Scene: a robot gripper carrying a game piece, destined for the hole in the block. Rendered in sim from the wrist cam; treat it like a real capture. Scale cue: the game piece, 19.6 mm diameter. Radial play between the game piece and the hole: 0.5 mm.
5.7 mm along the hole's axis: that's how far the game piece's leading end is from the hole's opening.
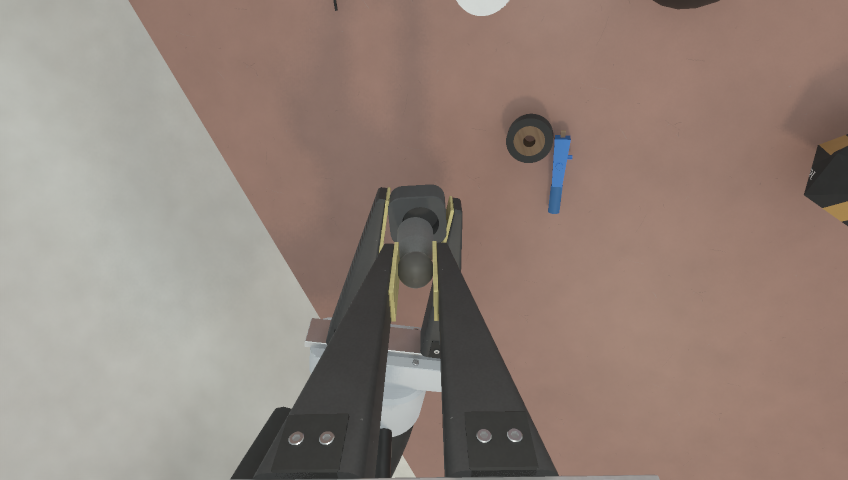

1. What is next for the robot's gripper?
Move the game piece 0.28 cm to the right and 0.25 cm nearer to the camera. Then push it straight in.
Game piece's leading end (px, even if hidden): [415, 232]
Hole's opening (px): [420, 223]
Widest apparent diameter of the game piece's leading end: 34 px
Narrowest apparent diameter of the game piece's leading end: 29 px
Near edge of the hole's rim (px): [421, 207]
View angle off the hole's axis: 28°
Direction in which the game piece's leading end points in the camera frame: [-0.02, -0.51, 0.86]
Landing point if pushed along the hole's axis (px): [415, 227]
